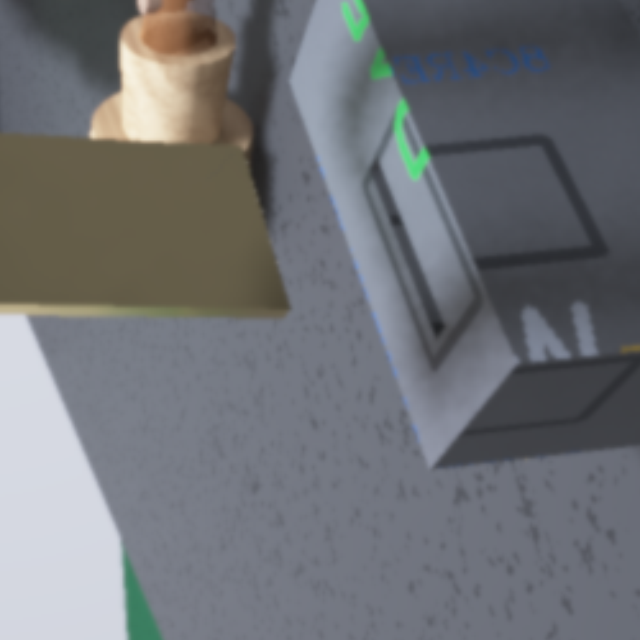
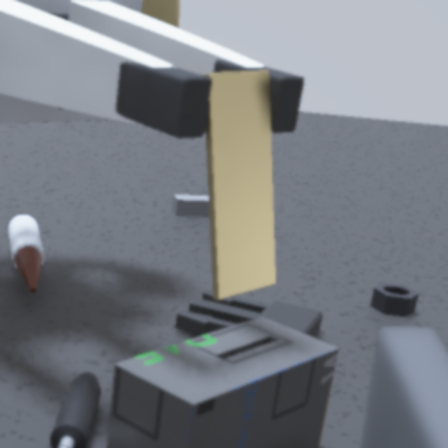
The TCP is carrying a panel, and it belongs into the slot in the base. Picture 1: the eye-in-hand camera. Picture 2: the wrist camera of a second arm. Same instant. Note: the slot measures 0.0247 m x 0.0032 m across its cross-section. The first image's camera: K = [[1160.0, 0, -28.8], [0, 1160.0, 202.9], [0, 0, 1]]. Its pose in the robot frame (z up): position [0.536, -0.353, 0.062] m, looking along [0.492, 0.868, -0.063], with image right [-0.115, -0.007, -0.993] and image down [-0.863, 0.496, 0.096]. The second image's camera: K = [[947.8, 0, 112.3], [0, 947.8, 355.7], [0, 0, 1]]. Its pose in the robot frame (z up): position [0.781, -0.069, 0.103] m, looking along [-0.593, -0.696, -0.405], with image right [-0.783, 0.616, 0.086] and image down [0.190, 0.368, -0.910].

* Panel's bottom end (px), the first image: [262, 228]
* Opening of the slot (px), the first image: [405, 244]
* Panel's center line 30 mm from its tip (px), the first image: [24, 220]
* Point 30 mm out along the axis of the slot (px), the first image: [161, 268]
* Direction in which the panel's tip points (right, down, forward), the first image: [0.97, 0.04, 0.25]
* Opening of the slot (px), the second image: [247, 347]
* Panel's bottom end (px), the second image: [245, 291]
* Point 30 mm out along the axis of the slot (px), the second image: [263, 243]
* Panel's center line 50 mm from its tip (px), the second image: [237, 99]
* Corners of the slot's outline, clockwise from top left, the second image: [214, 355], [270, 336], [279, 339], [223, 359]
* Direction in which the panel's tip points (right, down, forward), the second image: [0.07, 0.97, 0.25]
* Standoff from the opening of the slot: 16.9 mm
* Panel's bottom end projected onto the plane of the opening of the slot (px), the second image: [236, 348]
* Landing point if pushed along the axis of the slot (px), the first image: [398, 215]
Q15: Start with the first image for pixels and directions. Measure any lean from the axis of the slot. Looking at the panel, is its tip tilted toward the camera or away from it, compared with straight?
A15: away
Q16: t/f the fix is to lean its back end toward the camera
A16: false
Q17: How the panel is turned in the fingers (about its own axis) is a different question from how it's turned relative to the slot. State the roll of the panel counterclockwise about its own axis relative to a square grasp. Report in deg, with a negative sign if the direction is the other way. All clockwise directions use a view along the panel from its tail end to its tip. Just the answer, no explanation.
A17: 6
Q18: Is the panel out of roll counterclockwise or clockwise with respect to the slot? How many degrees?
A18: Clockwise, 1°
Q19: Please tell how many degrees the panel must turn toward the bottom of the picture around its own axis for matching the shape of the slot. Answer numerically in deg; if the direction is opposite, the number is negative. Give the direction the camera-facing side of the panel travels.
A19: -1
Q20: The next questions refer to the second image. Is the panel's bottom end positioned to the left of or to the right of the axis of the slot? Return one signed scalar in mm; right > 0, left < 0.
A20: -3.0
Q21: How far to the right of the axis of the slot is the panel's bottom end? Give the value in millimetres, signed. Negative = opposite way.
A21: -3.0
